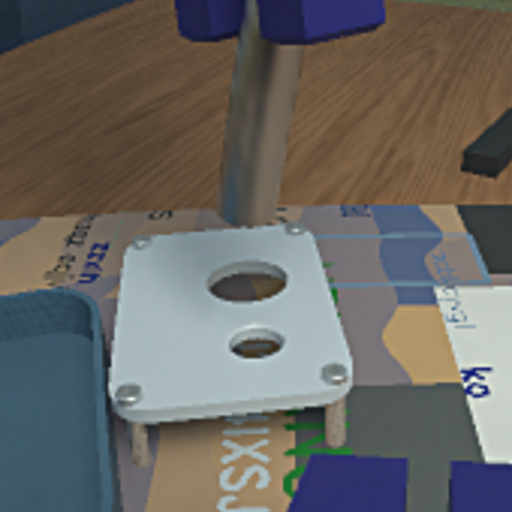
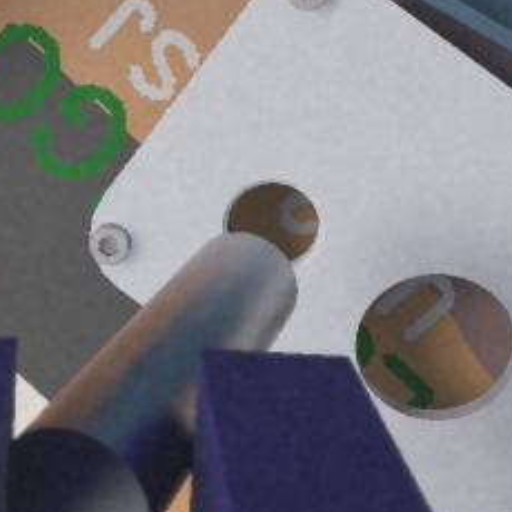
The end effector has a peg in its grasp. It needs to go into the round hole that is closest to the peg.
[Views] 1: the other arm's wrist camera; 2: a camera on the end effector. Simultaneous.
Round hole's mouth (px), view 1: (255, 340)
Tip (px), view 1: (245, 210)
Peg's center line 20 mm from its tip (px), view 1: (256, 135)
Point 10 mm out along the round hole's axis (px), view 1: (253, 308)
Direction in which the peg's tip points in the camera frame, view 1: [-0.23, 0.72, 0.66]
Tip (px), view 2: (241, 286)
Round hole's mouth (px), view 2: (273, 228)
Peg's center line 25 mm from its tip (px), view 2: (180, 363)
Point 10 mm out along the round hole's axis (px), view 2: (272, 246)
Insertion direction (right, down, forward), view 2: [0.19, -0.23, 0.95]
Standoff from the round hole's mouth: 40 mm
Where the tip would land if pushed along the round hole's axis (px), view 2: (250, 205)
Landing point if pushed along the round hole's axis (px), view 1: (254, 352)

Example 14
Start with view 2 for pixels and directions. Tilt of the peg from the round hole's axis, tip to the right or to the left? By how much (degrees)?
Right, 13°

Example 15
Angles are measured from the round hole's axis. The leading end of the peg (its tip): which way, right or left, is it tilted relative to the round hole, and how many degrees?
Right, 13°

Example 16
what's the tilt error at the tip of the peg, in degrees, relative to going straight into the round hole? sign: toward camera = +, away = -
+2°

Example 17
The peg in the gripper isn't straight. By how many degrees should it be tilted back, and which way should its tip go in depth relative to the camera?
2°, tip away from the camera

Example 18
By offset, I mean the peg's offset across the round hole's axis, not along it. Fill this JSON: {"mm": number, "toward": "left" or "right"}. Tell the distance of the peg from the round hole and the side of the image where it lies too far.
{"mm": 4, "toward": "left"}

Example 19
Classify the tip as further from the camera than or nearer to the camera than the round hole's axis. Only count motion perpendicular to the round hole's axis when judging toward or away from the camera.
Nearer

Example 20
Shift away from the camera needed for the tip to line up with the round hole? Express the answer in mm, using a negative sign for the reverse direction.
+3

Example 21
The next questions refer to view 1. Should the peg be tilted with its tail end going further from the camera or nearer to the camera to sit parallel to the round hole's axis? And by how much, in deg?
Further, 9°

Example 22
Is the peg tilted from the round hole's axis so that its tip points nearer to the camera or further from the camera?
Further

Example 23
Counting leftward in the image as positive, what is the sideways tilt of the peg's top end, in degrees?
-9°

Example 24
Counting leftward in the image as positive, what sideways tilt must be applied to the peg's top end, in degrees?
9°
